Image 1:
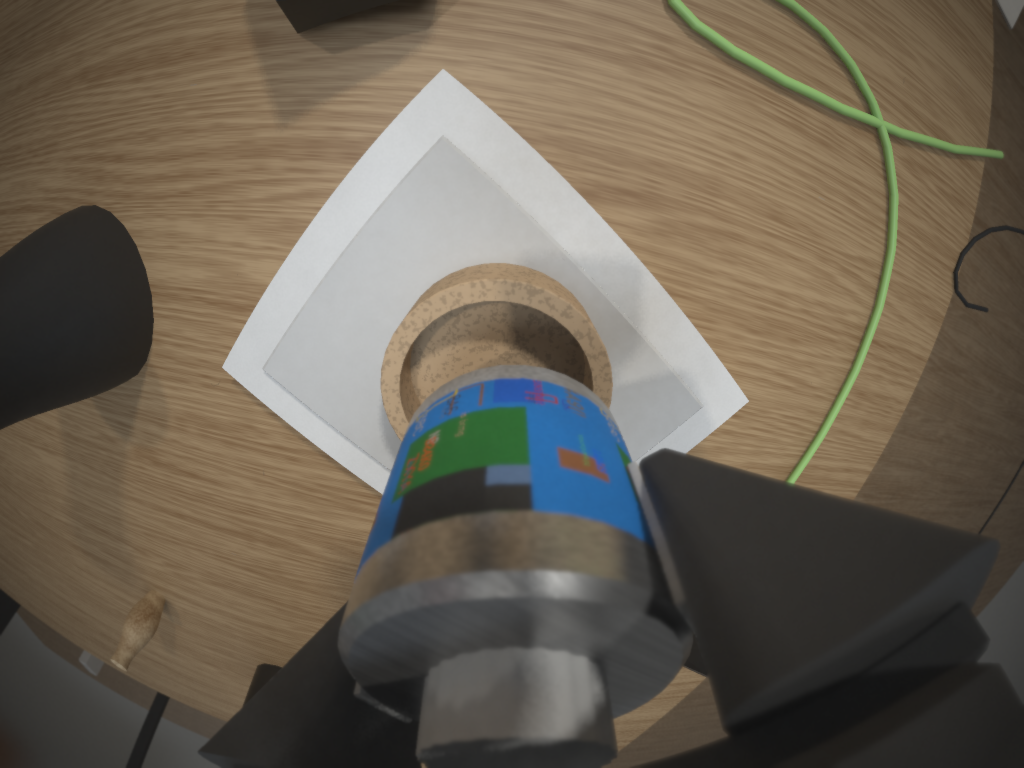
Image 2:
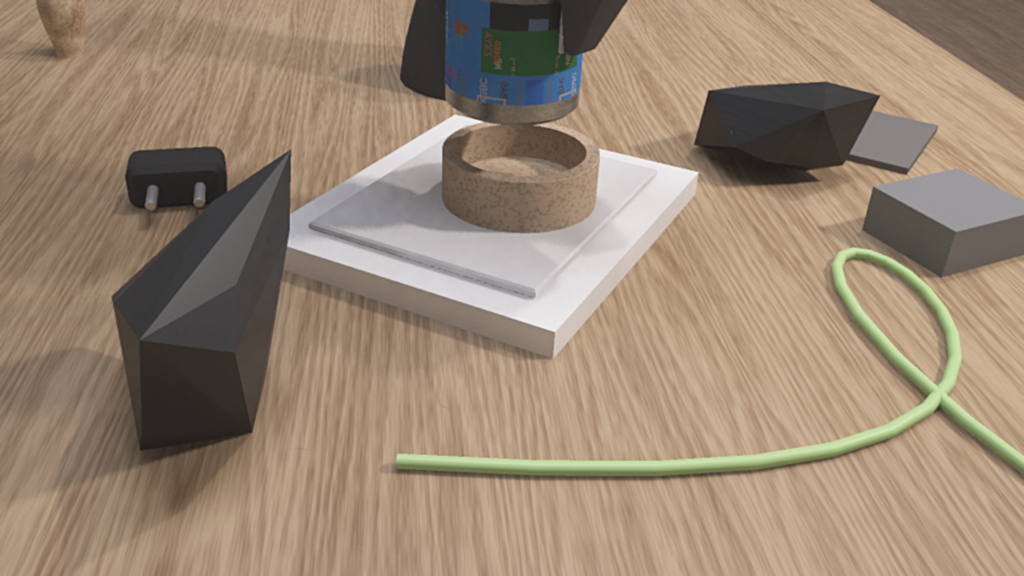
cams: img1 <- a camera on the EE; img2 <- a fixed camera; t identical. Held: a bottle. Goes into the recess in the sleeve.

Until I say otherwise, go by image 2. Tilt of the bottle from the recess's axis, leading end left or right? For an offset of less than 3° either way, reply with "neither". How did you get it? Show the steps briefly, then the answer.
Leading end at (512, 102)
30 mm back along its center line: (515, 26)
If it were straight, that would be at (515, 26)
The difference has a component of 0.0 px left
At about 2.67 px/mm, that's 0.0 / 2.67 = 0.0 mm
Its back end leans asin(0.0 / 30) = 0° that way
Final answer: neither
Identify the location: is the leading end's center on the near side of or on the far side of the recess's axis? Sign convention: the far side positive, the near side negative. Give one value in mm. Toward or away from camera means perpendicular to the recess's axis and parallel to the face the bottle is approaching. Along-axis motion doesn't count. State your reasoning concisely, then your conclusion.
Image 2: leading end at (512, 102), recess at (521, 148)
Image 1: leading end at (512, 462), recess at (495, 396)
Let g be the gap along the axis, d the offset away from image 2's camera, and s the offset to the right in image 2
s ≈ -4.5 mm
In image 2 it looks 17.6 mm out along the axis: 0.92 g + 0.39 d = 17.6
In image 1 it looks 4.8 mm across the axis (right is positive): -0.97 d + 0.25 s = 4.8
Solving: g = 21.7 mm, d = -6.1 mm
Final answer: -6.1
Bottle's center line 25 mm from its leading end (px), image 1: (513, 538)
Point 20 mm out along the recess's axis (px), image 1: (493, 436)
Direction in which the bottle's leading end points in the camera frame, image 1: [-0.01, -0.46, 0.89]
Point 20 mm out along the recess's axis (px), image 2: (523, 101)
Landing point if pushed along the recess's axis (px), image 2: (509, 154)
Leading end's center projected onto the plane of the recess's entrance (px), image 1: (512, 415)
